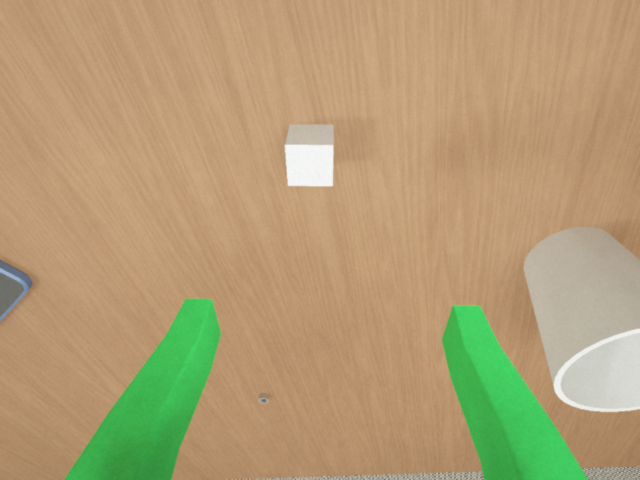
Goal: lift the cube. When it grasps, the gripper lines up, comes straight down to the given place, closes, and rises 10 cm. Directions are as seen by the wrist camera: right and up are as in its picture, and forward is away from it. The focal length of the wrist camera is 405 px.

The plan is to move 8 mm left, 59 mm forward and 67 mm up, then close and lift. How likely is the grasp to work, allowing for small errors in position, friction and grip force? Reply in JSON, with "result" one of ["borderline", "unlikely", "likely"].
{"result": "likely"}

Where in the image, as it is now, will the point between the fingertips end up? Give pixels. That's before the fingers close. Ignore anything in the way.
(312, 168)

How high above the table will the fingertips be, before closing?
14 mm

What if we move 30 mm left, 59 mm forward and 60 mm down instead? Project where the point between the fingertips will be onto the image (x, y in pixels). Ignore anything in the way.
(270, 413)

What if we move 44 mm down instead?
(330, 439)

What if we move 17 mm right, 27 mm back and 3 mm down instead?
(390, 347)

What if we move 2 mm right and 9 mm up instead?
(335, 295)

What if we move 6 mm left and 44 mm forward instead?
(315, 302)

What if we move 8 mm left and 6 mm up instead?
(309, 304)

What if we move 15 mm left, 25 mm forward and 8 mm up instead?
(294, 290)

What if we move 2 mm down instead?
(330, 326)
